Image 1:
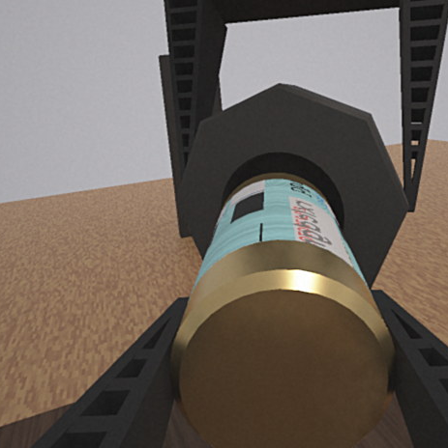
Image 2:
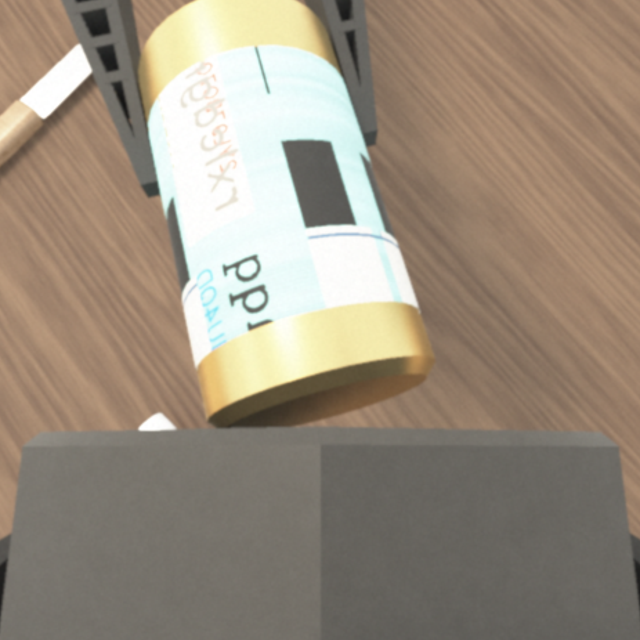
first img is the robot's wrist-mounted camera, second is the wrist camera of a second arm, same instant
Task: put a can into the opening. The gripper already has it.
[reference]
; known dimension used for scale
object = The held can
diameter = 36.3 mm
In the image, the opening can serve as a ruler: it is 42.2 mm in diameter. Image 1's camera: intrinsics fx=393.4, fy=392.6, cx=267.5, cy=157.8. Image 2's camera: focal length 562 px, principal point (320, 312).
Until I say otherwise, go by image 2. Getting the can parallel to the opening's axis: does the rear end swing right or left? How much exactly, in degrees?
Right, 15 degrees
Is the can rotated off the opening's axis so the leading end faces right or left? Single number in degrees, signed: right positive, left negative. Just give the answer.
15
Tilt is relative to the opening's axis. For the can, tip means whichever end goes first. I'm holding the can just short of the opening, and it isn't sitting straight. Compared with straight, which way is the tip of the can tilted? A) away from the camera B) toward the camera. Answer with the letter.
B
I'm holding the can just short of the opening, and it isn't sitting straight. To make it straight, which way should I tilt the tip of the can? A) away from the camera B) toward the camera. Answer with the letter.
A
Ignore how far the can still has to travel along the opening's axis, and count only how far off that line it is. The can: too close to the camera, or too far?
Too far
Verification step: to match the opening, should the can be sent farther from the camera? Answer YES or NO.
NO
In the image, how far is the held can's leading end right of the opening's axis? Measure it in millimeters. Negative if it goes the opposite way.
0
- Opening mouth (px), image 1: (280, 214)
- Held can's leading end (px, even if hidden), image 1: (276, 226)
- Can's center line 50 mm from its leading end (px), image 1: (280, 319)
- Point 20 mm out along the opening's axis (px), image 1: (263, 234)
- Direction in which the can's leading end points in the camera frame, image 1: [0.00, -0.20, 0.98]
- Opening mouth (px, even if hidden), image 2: (326, 439)
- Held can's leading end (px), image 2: (326, 406)
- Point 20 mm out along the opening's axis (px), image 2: (325, 309)
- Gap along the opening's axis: 5 mm
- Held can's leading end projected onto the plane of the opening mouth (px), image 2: (326, 439)
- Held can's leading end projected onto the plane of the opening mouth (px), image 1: (280, 221)
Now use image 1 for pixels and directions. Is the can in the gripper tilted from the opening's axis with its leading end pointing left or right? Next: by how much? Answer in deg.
Left, 15 degrees
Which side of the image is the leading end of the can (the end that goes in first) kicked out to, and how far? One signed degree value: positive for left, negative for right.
15°
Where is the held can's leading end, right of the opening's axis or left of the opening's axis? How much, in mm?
0 mm
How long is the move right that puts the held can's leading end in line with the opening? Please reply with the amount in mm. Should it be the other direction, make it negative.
0
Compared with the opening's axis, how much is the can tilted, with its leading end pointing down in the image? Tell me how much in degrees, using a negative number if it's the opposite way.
-3
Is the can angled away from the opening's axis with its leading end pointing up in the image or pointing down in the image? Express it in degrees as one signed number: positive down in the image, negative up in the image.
-3
